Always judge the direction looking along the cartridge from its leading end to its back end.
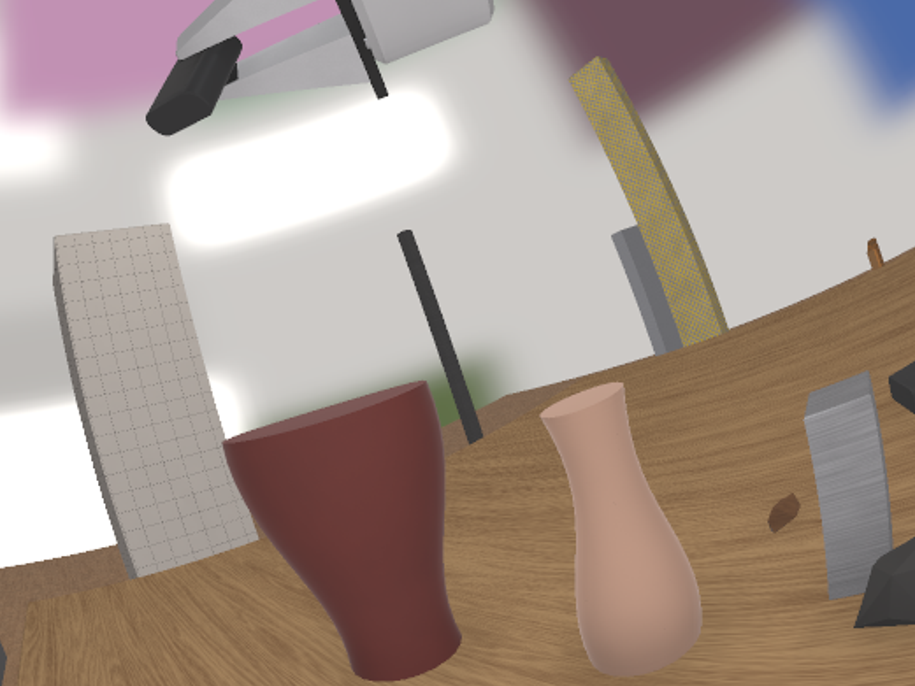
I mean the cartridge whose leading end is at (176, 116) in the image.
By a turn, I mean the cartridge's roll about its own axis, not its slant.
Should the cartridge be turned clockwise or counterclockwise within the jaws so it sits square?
clockwise
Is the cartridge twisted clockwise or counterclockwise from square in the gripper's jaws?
counterclockwise
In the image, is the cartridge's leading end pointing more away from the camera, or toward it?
toward
